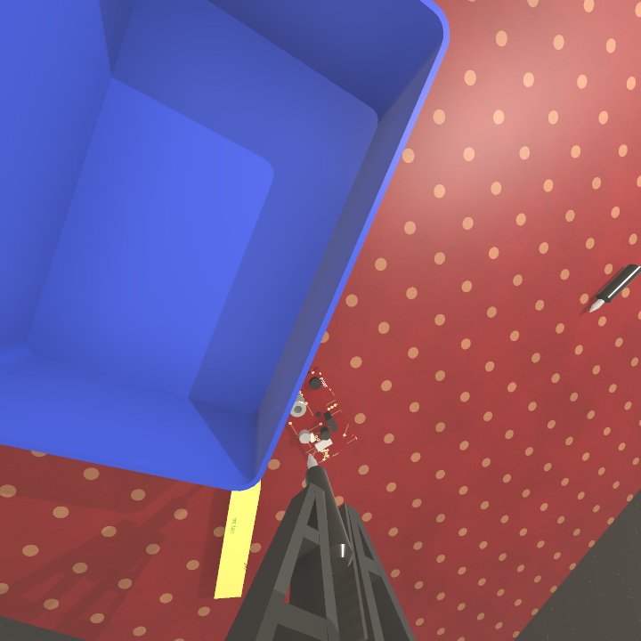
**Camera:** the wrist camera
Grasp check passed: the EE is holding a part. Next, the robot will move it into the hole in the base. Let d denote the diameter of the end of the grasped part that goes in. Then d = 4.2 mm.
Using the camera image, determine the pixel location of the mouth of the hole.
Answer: (297, 409)
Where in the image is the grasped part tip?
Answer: (309, 454)
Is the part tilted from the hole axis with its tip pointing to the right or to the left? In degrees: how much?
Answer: left, 1 degree
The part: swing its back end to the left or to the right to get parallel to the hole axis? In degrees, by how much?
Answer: left, 1 degree
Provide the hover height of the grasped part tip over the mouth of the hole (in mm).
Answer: 38.3 mm
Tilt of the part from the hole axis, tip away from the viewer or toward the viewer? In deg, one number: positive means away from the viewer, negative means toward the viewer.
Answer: 3
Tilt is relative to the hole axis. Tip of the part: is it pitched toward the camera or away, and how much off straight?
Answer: Away, 3°
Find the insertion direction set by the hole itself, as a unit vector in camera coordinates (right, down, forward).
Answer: [-0.20, -0.18, 0.96]
